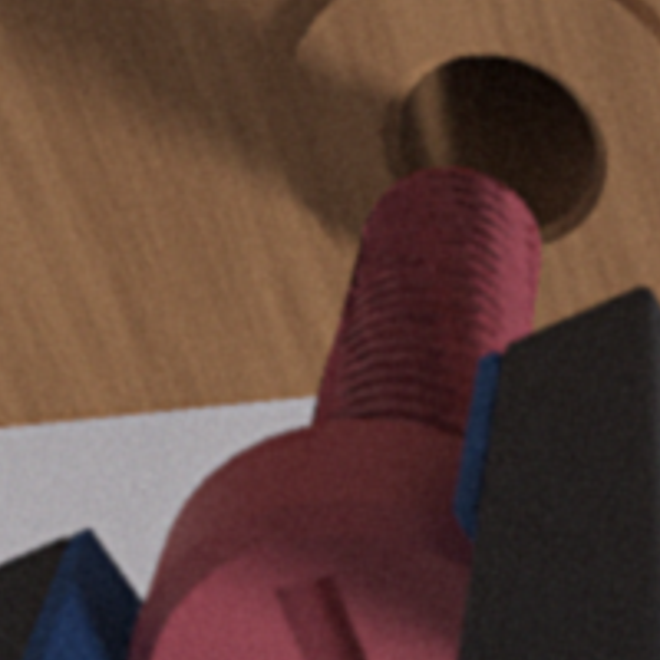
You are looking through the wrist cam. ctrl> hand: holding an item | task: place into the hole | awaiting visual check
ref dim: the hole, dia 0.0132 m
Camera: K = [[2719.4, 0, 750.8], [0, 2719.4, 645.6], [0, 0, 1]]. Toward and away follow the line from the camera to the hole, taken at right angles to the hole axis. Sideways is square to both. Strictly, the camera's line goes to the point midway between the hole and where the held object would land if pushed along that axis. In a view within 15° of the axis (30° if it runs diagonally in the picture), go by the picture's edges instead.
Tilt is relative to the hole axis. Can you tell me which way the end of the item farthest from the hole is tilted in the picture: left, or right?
Right
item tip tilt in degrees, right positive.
-5
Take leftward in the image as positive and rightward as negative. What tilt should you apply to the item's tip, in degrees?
-5°
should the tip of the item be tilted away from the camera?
no
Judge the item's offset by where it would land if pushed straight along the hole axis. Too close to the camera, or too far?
Too far.
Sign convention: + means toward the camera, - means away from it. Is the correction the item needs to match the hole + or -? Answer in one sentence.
The correction is +.
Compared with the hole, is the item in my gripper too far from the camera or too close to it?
It's too far from the camera.
